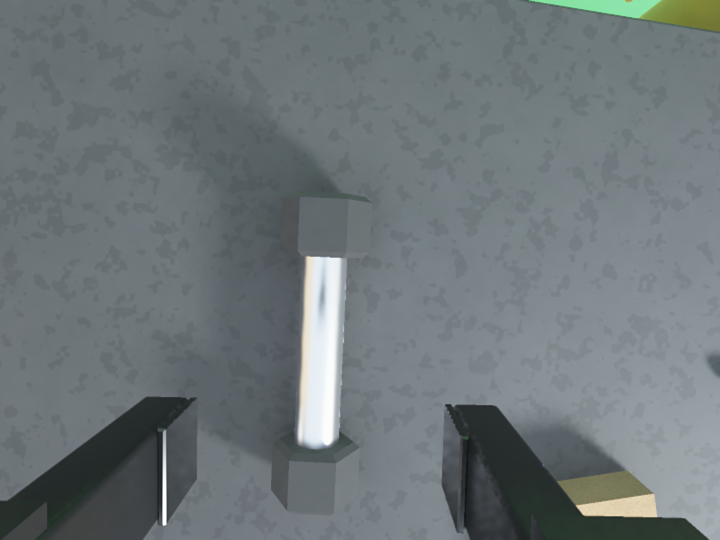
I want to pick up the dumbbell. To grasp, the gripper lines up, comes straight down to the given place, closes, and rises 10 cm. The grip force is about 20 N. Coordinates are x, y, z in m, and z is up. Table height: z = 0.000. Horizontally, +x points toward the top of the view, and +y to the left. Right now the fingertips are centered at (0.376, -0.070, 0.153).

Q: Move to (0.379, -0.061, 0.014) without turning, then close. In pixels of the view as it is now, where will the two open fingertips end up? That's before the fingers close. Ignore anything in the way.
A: (261, 332) and (385, 335)

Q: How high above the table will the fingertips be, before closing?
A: 0.014 m

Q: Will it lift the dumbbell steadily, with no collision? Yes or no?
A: Yes
